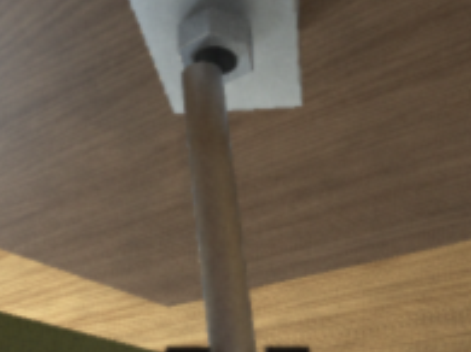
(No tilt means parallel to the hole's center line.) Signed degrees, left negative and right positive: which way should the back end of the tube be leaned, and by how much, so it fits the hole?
-7°
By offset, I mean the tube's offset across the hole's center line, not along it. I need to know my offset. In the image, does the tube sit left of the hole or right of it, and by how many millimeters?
Left of it, 3.8 mm
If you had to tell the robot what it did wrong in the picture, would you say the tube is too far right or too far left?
I'd say it's too far left.
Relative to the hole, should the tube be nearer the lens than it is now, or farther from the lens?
Nearer
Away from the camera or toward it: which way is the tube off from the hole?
away
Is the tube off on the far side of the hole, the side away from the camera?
Yes
